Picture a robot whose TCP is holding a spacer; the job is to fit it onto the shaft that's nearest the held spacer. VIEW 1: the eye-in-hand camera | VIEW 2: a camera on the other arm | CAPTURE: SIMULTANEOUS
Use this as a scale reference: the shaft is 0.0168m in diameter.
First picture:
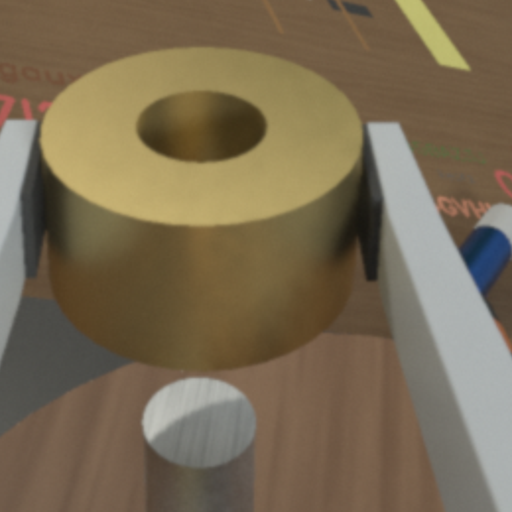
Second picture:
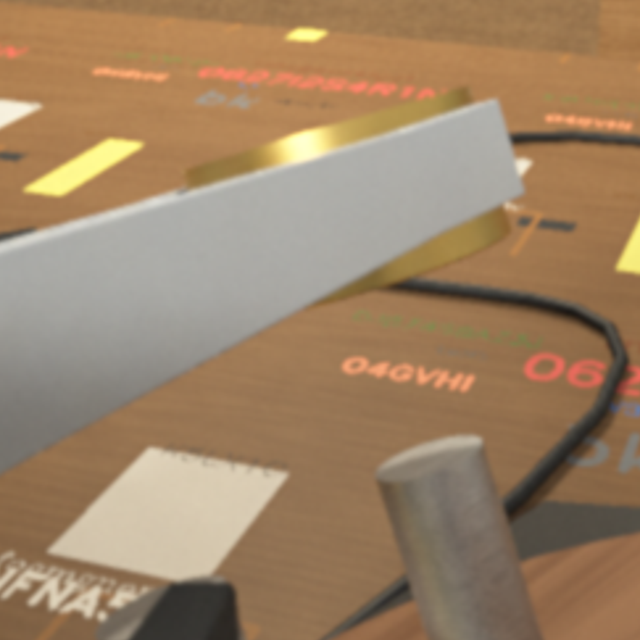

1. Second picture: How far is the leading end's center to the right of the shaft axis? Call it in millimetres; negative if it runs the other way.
0.4
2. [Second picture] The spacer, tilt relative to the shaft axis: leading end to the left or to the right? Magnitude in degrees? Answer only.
0°
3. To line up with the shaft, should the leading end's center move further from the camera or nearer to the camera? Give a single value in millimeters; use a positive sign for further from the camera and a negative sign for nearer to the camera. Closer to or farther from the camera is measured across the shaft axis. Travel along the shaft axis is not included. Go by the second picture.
0.1
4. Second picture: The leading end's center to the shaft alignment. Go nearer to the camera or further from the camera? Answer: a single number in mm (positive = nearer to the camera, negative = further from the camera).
-0.1
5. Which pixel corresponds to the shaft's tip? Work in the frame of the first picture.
(199, 420)
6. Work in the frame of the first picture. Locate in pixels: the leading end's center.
(201, 259)
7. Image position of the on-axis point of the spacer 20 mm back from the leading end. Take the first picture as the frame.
(201, 137)
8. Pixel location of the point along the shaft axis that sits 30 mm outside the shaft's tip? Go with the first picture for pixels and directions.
(199, 255)
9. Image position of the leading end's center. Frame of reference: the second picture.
(372, 272)
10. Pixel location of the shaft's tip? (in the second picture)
(428, 457)
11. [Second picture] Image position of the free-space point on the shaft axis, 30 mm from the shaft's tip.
(368, 267)
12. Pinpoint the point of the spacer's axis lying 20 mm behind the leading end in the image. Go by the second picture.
(331, 140)
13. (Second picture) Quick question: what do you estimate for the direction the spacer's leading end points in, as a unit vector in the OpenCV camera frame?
[0.28, 0.95, 0.13]
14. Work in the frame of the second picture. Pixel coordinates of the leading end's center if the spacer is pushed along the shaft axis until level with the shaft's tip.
(431, 457)
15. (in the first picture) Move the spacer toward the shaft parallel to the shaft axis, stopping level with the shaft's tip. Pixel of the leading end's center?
(201, 419)
